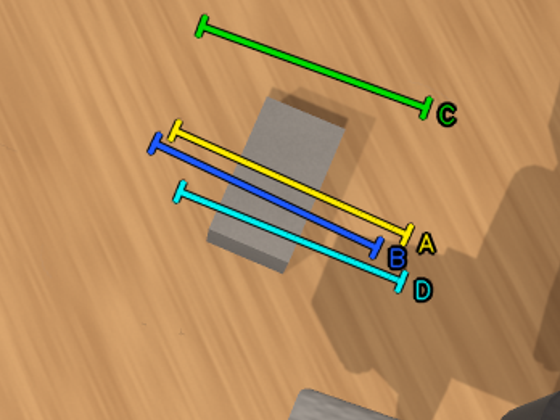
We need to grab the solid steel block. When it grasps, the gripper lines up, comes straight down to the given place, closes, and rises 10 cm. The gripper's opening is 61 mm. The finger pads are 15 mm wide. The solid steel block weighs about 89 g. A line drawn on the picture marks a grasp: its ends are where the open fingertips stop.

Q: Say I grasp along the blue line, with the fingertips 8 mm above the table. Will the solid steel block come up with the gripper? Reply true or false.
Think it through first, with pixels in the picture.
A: Open fingertips: (154, 143) and (376, 247)
Way in: clear.
The fingers overlap it by 7 mm from their tips.
Width at the pads: 20 mm
Once gripped, the pads press on it head-on.
Weight: about 89 g
Center of mass: (274, 186), 3 mm horizontally from the middle of where it's gripped
The pads can hold that.
Answer: true
